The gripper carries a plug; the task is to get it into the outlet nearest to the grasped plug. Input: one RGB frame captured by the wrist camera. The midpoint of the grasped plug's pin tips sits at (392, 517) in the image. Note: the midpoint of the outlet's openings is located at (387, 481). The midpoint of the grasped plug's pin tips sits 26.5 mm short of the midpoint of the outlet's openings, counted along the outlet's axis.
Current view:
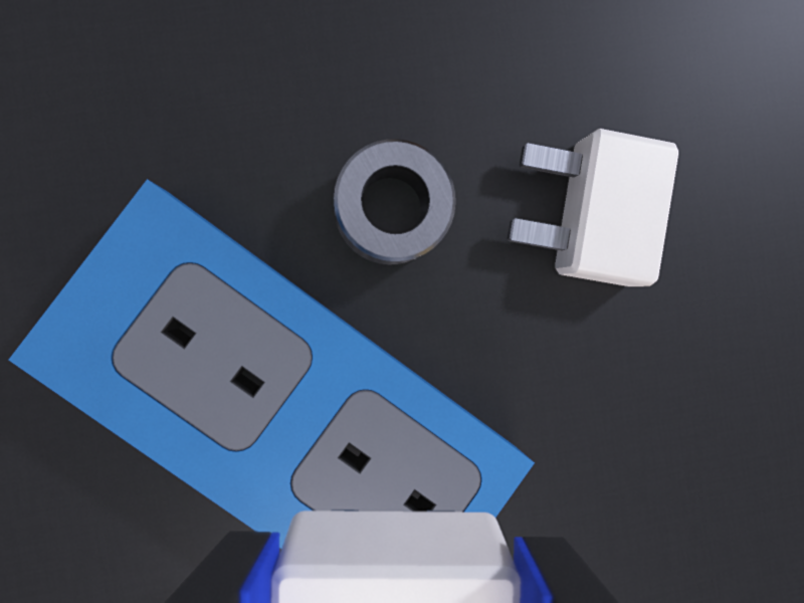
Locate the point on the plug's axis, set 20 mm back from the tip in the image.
(394, 558)
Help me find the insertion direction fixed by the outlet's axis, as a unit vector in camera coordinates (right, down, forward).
[-0.09, -0.01, 1.00]
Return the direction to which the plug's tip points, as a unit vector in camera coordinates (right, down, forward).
[-0.03, -0.09, 1.00]
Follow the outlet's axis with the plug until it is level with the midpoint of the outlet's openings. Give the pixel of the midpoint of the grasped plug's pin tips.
(384, 484)
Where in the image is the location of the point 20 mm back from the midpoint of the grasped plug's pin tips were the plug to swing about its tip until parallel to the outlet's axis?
(400, 550)
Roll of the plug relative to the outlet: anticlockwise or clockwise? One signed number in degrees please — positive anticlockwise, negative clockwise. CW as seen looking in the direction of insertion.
+36
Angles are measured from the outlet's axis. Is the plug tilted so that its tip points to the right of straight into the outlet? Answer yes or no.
yes
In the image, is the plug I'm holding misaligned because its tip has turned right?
Yes
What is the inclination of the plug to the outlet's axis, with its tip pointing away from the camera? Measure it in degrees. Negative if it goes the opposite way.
-3
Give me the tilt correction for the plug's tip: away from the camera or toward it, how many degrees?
Away from the camera, 3°
